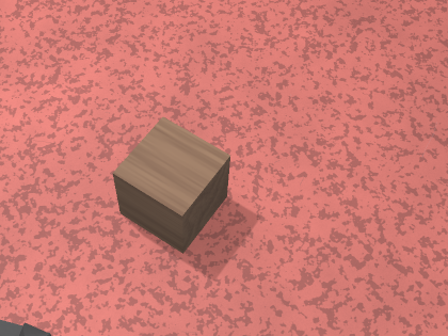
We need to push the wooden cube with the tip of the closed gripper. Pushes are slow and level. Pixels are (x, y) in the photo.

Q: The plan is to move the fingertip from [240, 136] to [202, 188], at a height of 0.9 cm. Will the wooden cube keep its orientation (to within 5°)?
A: No
